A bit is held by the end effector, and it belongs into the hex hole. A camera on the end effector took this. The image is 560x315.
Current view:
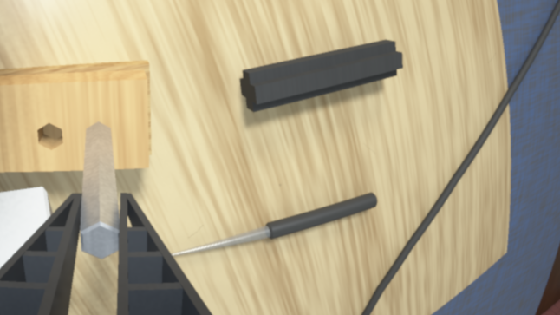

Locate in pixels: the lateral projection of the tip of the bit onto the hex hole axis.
(49, 138)

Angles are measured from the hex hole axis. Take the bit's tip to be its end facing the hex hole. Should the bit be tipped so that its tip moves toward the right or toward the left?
Its tip should move toward the right.

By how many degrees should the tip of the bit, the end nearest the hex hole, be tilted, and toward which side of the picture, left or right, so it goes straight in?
3° to the right

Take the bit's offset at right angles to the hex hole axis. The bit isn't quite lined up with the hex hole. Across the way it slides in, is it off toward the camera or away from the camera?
toward

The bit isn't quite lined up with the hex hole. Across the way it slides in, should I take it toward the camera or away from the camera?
away

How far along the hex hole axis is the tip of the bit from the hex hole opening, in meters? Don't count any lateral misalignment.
0.0016 m

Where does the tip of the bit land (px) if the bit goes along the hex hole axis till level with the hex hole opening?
(98, 132)

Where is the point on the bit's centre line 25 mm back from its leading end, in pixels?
(99, 163)

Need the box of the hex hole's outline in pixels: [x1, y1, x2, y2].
[37, 123, 63, 149]

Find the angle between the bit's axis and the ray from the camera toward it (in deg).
20

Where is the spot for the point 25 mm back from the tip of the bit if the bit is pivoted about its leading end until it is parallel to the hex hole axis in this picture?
(95, 160)
